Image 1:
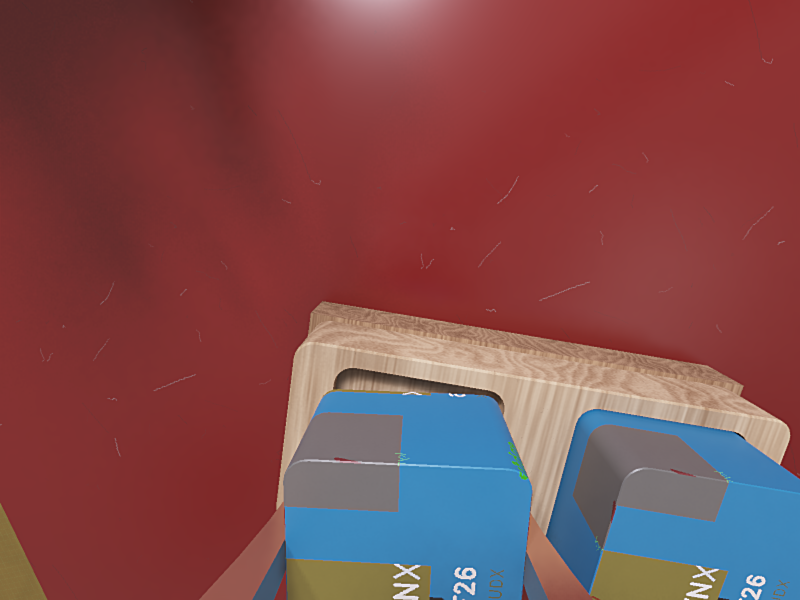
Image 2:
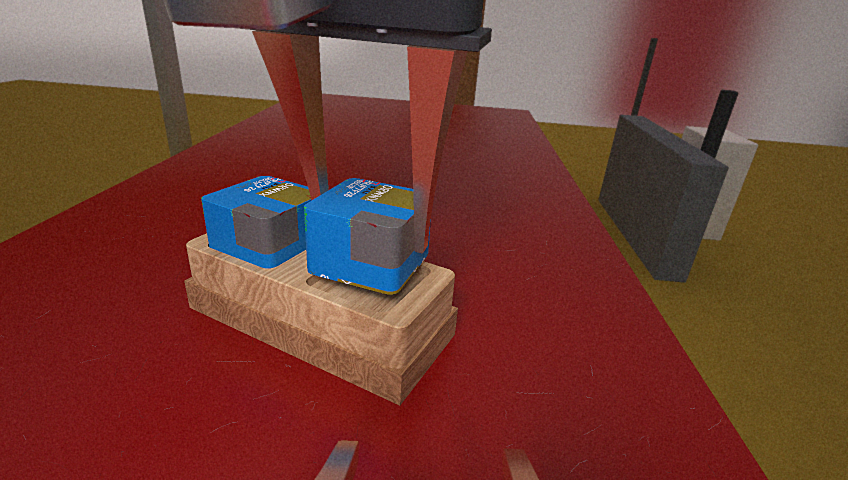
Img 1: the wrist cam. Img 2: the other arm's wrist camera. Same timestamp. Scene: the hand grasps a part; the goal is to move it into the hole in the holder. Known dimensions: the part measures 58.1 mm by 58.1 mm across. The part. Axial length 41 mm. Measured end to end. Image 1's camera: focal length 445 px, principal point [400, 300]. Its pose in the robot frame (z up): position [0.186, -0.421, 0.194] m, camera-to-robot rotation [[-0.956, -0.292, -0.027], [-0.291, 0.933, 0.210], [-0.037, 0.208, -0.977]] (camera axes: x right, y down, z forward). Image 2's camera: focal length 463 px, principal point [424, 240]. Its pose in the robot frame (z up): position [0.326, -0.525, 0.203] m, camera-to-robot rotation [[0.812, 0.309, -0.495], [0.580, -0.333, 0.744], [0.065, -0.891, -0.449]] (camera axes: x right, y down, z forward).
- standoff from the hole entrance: 10 mm
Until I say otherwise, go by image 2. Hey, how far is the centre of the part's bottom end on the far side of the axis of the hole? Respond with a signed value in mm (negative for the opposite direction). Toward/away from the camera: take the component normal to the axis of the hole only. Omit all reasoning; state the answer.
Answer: 0
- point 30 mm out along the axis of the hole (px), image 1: [405, 514]
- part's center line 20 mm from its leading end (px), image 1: [405, 514]
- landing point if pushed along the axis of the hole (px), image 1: [407, 456]
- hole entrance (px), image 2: [370, 275]
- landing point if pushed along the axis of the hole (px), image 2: [370, 275]
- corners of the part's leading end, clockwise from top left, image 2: [303, 272], [351, 233], [430, 251], [395, 297]
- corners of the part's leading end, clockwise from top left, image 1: [319, 388], [501, 395], [488, 552], [321, 544]
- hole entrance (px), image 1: [407, 456]
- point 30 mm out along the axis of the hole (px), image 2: [371, 232]
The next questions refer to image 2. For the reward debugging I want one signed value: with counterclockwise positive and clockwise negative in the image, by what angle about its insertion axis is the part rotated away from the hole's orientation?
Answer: 8°
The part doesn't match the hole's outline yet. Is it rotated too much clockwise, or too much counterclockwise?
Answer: It's rotated too much counterclockwise.
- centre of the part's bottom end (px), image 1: [407, 473]
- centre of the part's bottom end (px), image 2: [370, 261]
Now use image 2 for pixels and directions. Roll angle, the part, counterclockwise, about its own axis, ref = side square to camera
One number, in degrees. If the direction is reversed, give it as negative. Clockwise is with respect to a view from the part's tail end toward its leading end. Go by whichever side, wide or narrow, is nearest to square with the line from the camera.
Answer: -26
